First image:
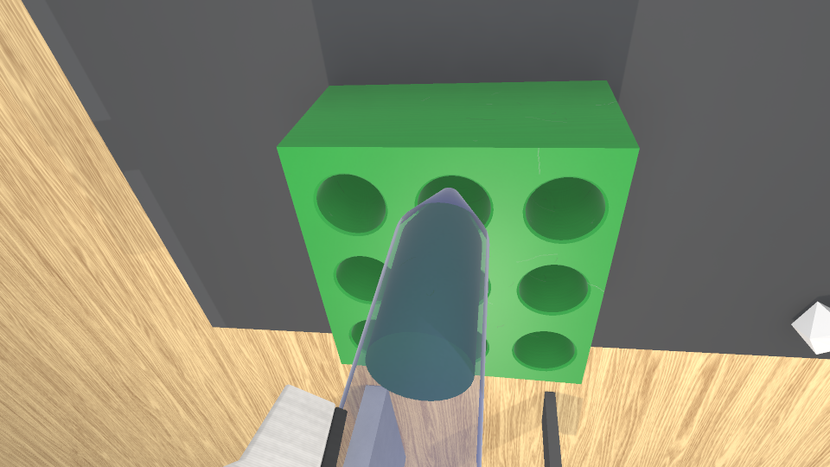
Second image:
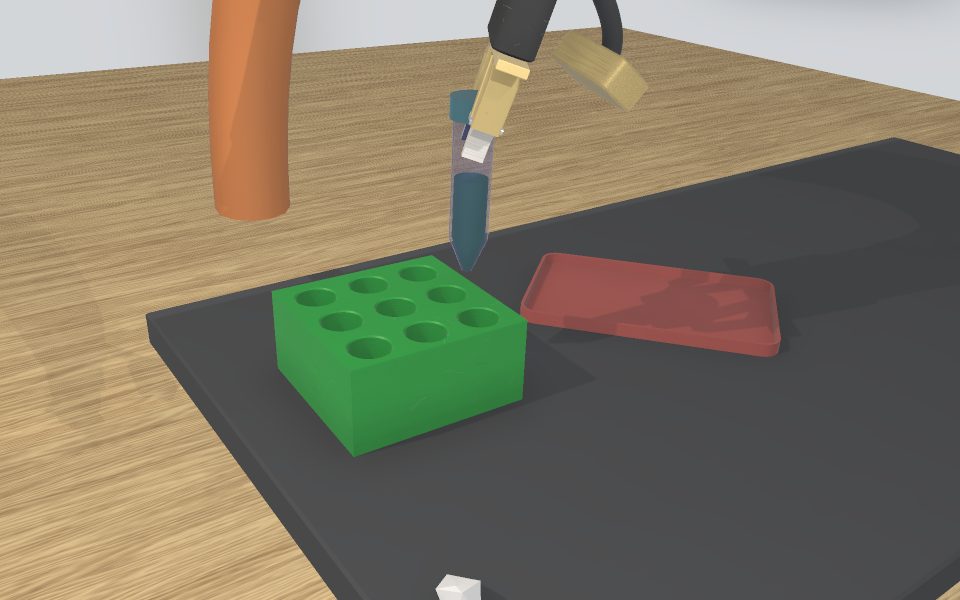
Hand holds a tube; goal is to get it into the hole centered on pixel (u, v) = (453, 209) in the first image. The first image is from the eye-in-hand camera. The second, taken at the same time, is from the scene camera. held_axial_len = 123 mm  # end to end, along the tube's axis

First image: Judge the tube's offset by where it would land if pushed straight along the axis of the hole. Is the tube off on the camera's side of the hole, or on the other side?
the camera's side
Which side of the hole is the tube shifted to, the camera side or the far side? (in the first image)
The camera side, 15.5 mm.
